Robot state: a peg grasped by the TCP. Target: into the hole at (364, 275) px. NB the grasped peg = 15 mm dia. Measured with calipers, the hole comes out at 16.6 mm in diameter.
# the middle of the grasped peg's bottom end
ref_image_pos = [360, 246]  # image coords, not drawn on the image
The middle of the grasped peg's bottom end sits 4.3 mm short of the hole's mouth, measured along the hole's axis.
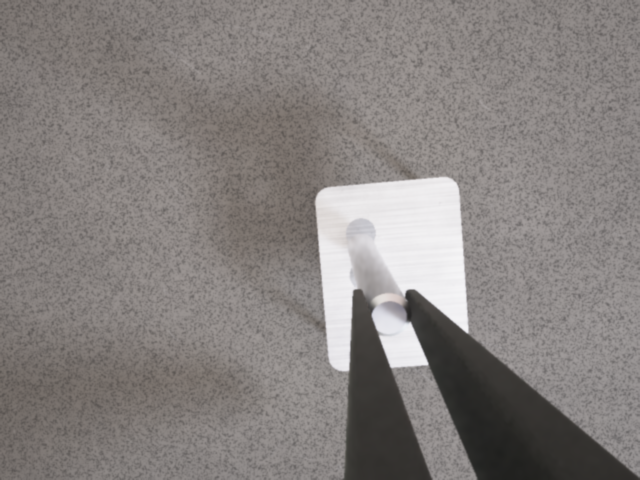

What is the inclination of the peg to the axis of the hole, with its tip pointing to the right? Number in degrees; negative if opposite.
-1
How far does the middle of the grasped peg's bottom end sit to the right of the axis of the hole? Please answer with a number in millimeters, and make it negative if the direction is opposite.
-2
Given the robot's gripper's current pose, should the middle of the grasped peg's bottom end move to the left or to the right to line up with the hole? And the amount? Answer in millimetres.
Right, 2 mm
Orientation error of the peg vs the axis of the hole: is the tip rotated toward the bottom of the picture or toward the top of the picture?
Up
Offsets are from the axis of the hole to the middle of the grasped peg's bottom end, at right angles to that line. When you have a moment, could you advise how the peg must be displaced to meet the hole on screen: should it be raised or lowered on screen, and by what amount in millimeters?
Lowered, 16 mm
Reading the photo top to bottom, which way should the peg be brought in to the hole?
Toward the bottom
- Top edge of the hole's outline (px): [364, 260]
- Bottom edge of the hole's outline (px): [364, 290]
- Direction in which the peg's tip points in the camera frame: [0.00, -0.22, 0.98]
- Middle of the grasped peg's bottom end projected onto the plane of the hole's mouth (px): [360, 246]
